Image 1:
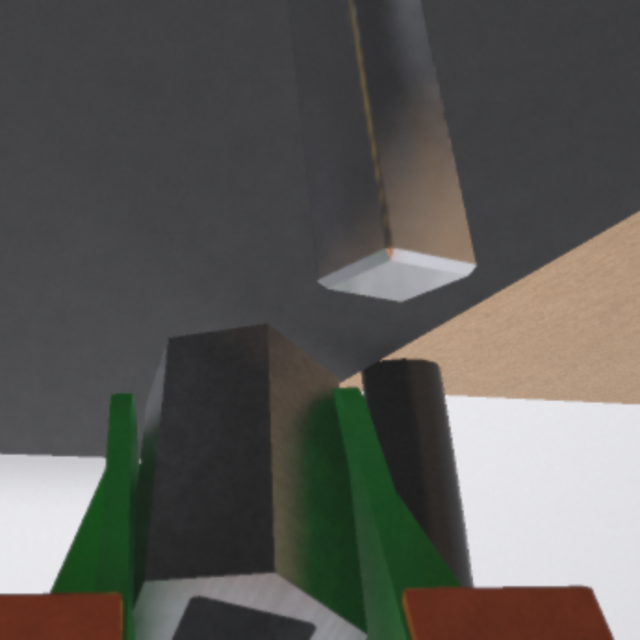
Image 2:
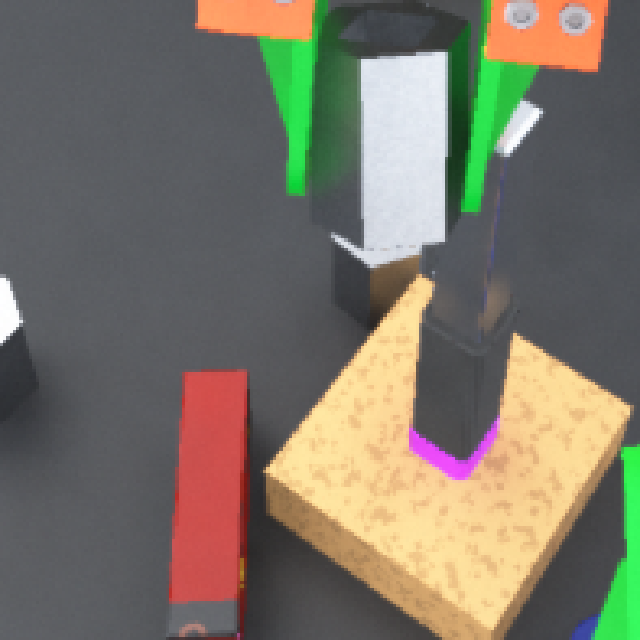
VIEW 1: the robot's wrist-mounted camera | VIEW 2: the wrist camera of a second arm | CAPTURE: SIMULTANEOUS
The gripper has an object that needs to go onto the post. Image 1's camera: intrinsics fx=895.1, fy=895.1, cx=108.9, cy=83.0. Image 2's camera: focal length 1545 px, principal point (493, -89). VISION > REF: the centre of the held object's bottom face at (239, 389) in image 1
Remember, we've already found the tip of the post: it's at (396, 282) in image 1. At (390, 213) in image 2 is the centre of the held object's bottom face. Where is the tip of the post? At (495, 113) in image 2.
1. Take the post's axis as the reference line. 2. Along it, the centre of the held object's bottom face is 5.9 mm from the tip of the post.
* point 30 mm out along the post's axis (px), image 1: (444, 590)
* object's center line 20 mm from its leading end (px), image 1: (239, 527)
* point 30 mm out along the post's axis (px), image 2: (510, 5)
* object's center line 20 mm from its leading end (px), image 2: (390, 102)
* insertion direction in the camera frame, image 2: [-0.08, 0.69, 0.72]
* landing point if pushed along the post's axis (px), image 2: (389, 232)
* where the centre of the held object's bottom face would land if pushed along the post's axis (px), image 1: (237, 345)
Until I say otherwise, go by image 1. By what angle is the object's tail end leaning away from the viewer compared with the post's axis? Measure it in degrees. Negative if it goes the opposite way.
-29
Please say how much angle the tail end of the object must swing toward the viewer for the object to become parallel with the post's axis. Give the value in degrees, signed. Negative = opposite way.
-29
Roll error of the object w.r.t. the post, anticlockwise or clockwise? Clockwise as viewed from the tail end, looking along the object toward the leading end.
anticlockwise
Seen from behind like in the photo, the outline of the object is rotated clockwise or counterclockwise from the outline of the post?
counterclockwise
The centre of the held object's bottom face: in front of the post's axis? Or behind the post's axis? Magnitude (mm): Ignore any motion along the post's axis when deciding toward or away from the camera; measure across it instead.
24.1 mm behind
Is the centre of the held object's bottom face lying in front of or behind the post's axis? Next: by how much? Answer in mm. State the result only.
24.1 mm behind
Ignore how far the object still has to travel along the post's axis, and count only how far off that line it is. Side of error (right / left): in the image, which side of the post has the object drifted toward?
Left
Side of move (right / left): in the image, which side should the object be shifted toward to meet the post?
Right
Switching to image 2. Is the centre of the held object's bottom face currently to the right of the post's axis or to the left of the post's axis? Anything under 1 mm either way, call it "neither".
left
